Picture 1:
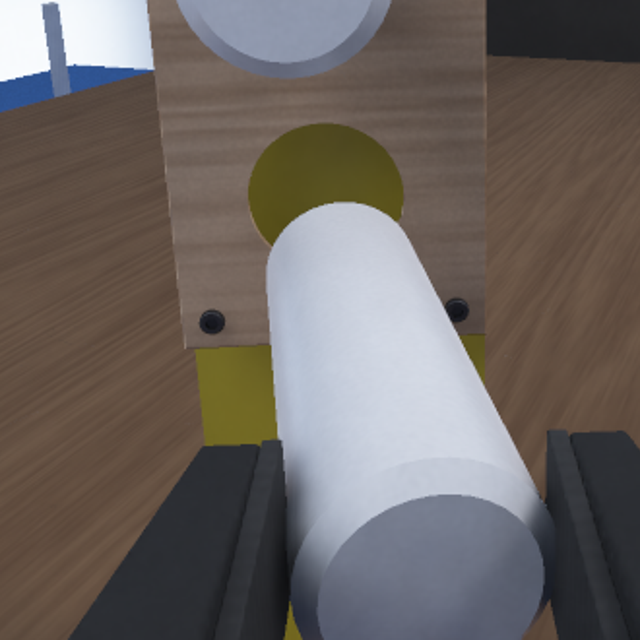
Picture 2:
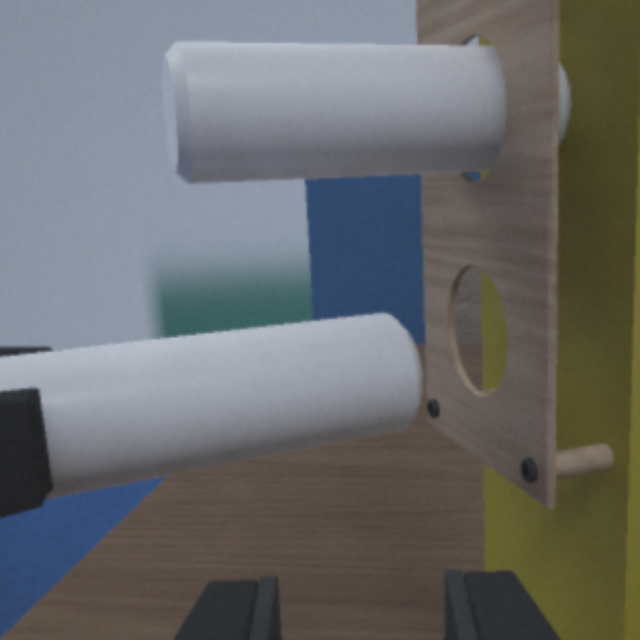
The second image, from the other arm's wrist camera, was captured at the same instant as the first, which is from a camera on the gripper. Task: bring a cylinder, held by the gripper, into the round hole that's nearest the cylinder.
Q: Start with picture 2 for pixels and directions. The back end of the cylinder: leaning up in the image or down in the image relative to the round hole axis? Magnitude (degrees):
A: down, 1°
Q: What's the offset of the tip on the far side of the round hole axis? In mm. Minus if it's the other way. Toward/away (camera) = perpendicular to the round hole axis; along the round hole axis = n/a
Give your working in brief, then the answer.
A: Picture 2: tip at [398, 371], round hole at [475, 331]
Picture 1: tip at [340, 268], round hole at [326, 198]
Let g be the gap along the axis, d the offset away from picture 2's camera, and s the offset downward in picture 2
s ≈ 5.9 mm
In picture 2 it looks 15.5 mm out along the axis: 0.9 g + 0.43 d - 0.01 s = 15.5
In picture 1 it looks 3.5 mm across the axis (right is positive): -0.92 d + 0.4 s = 3.5
Solving: g = 17.9 mm, d = -1.2 mm
Answer: -1.2
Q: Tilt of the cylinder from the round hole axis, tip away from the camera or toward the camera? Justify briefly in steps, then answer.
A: If it were straight, the cylinder would be seen about 70° from end-on
It's seen about 63° from end-on
Its back end leans 70 - 63 = 7° toward the camera, so its tip points away from the camera
Answer: away
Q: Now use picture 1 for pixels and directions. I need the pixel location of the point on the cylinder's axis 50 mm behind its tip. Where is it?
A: [391, 448]
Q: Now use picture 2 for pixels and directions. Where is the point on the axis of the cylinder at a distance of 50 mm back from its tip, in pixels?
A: [130, 412]
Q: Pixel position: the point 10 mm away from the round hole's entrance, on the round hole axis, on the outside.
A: [429, 336]
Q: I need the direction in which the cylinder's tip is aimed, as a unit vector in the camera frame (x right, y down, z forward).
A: [0.89, -0.12, 0.44]
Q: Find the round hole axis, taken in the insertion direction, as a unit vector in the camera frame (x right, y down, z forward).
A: [0.94, -0.11, 0.32]
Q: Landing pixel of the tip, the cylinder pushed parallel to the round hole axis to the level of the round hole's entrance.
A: [481, 360]
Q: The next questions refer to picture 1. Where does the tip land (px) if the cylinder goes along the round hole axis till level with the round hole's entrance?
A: [343, 228]
